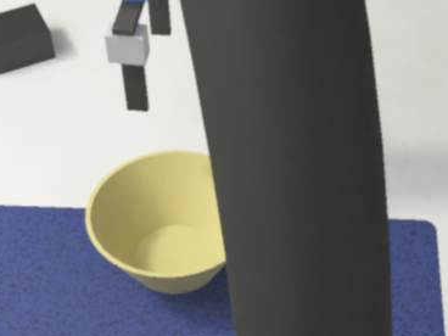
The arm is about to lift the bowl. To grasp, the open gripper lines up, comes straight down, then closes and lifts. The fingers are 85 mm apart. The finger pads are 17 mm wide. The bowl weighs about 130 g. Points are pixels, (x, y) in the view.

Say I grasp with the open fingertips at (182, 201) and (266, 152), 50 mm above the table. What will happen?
It swings in the fingers, since they grip too far from its center of mass.
